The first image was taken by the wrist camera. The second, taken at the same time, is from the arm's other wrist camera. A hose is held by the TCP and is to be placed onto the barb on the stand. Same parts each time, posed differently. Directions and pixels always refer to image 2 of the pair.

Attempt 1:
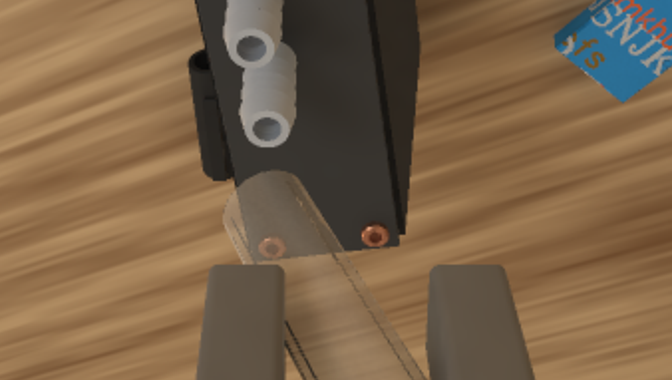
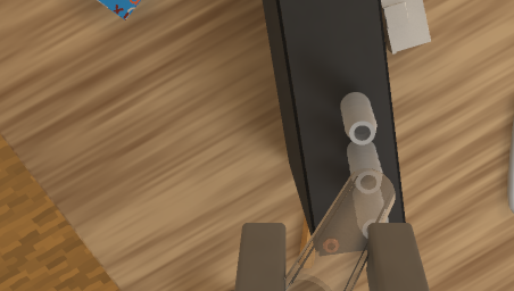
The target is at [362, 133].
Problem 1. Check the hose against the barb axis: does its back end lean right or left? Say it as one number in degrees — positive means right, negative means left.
-22
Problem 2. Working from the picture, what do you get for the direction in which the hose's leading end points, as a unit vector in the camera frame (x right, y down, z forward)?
[0.39, -0.24, 0.89]

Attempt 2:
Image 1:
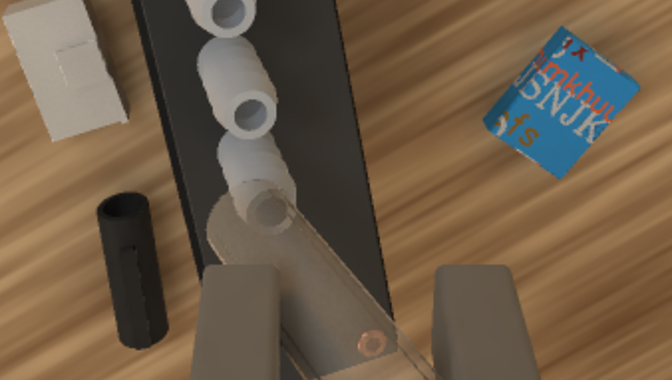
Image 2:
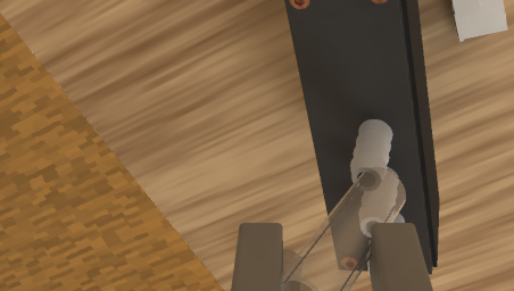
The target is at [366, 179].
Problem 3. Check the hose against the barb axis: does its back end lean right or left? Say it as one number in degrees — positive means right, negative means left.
-16
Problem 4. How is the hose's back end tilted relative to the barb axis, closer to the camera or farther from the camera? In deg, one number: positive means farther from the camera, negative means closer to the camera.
-6
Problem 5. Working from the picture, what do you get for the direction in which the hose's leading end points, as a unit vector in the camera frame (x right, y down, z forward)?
[0.48, -0.27, 0.83]

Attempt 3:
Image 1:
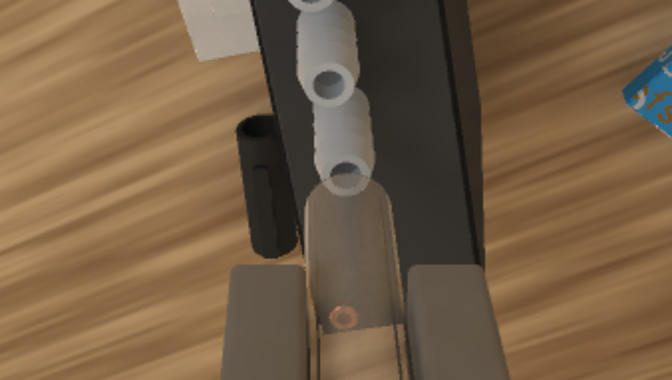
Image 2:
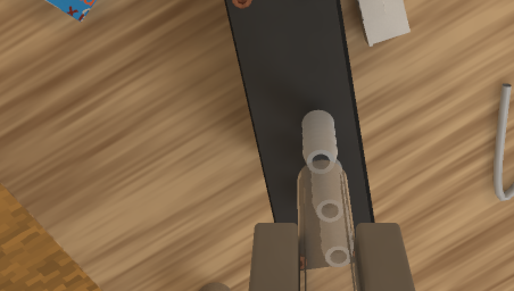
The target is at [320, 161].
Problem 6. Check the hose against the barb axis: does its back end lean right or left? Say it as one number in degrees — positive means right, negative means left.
0
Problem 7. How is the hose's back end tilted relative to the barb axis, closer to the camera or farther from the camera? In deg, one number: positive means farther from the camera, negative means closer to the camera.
0
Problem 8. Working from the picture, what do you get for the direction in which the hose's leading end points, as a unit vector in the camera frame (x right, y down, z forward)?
[0.00, -0.34, 0.94]

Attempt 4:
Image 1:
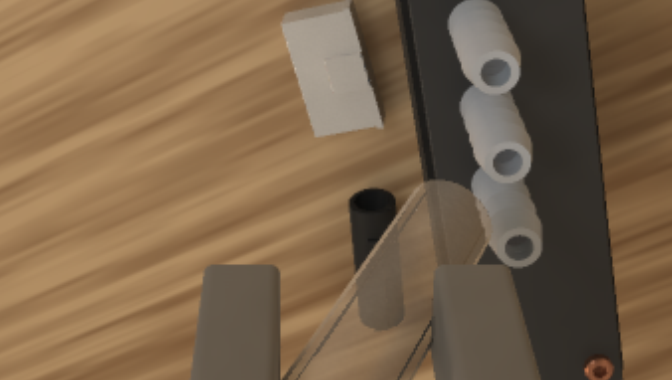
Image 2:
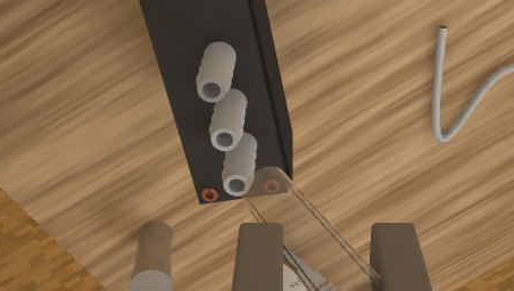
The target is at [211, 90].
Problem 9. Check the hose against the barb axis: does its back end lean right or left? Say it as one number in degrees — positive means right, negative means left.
27
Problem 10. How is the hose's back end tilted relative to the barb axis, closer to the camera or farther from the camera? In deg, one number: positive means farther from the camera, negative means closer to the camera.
-10
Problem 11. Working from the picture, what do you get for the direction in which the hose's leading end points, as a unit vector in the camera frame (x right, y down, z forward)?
[-0.47, -0.28, 0.84]

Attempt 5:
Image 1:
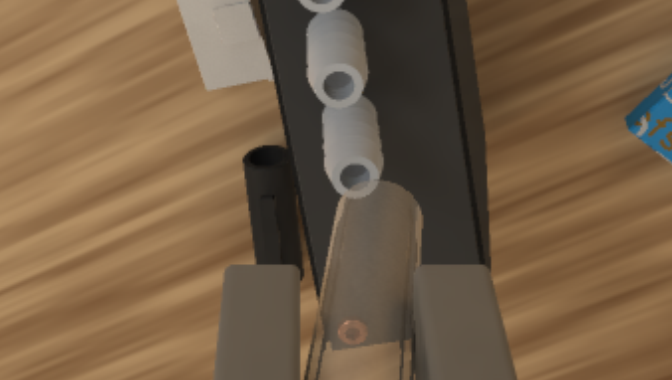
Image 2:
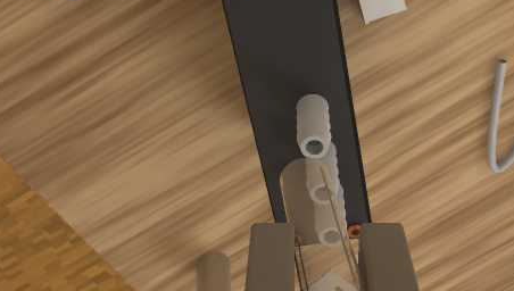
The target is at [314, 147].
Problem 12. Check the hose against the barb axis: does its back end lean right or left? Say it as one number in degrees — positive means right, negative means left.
8
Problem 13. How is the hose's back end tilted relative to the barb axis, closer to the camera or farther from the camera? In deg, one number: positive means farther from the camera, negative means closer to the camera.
-1
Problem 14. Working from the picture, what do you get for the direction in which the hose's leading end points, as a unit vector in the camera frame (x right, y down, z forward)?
[-0.14, -0.38, 0.91]
